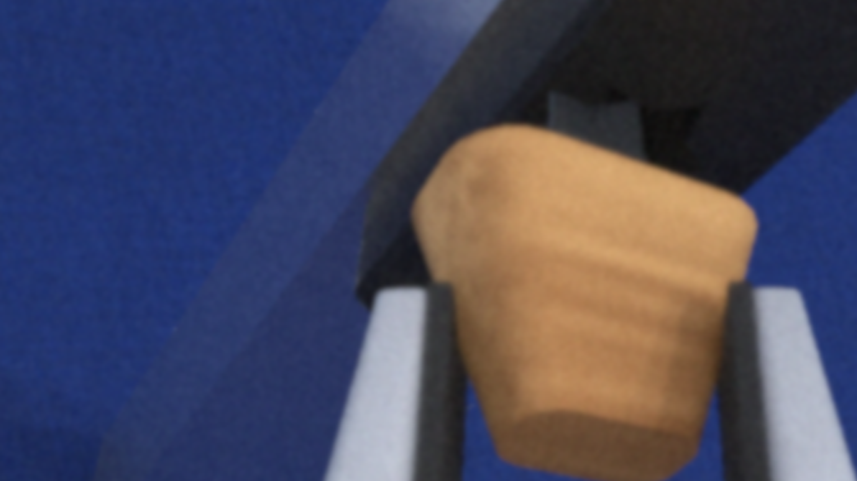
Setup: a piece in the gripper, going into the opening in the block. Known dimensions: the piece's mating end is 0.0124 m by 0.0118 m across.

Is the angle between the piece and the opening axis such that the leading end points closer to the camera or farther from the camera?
Closer

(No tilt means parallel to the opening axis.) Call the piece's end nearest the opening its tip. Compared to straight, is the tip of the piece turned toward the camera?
Yes

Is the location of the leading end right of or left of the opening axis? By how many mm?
5.0 mm left

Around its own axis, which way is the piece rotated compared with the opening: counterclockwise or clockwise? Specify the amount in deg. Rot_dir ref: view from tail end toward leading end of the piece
4° counterclockwise

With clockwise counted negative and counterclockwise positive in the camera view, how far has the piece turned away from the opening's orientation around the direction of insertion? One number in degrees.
+4°

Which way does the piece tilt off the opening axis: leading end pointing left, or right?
Left

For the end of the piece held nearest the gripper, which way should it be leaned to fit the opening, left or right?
left

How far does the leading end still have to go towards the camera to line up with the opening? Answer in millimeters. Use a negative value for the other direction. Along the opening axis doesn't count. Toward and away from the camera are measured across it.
-2.2

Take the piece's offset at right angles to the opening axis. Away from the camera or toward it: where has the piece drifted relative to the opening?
Toward it
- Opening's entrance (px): (639, 141)
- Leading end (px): (584, 134)
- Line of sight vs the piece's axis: 49°
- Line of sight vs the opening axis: 47°
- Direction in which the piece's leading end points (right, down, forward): [-0.08, -0.87, 0.48]
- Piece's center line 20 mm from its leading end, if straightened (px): (579, 317)
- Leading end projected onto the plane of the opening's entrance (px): (584, 123)
